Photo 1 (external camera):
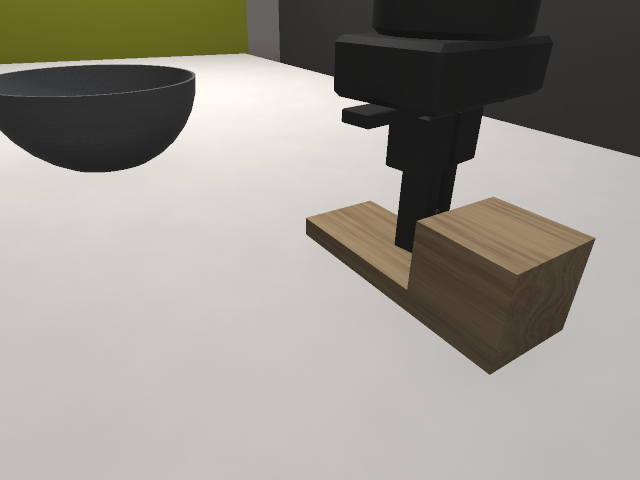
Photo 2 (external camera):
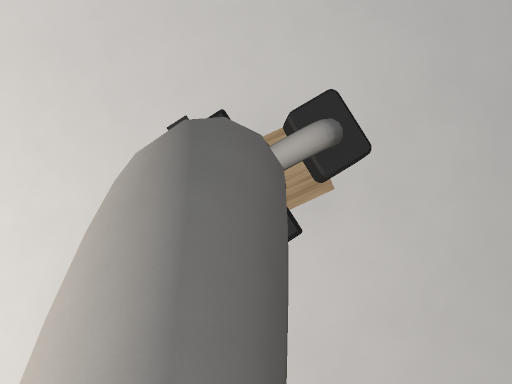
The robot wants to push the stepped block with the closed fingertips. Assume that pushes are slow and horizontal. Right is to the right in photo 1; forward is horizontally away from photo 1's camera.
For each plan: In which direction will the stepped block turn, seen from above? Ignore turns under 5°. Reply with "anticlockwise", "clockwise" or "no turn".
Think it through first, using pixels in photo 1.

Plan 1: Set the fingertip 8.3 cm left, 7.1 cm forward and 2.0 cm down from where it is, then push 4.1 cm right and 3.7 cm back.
Center of mass: (452, 265)
Path: (286, 220) to (344, 245)
The line of the push goes through the center of mass.
That leaves almost no lever to turn it.
Answer: no turn
